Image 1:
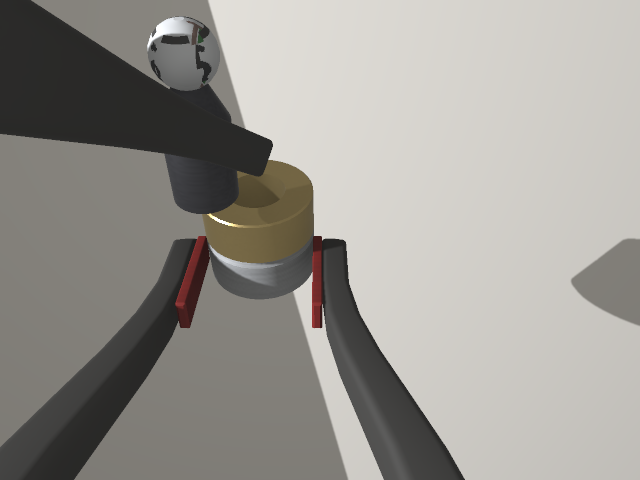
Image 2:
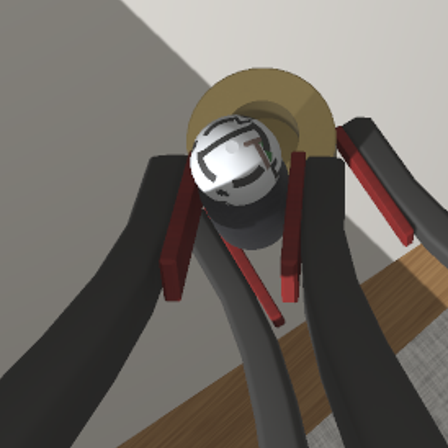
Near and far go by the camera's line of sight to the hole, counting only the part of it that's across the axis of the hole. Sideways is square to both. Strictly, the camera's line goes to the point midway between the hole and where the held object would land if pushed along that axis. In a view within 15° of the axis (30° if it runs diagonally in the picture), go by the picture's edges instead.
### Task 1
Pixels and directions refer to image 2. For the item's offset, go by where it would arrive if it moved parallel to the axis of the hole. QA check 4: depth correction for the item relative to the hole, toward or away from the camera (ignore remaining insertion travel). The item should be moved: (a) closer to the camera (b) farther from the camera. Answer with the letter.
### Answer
b
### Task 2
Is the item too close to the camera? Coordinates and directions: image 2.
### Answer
Yes.
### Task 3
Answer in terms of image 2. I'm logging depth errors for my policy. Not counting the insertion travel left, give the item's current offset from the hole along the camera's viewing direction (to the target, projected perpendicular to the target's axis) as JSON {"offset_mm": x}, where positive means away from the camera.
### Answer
{"offset_mm": -14.6}
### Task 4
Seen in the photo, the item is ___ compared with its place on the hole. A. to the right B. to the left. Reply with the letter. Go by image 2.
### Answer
B
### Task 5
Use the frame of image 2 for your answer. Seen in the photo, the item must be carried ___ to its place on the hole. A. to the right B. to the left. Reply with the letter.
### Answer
A
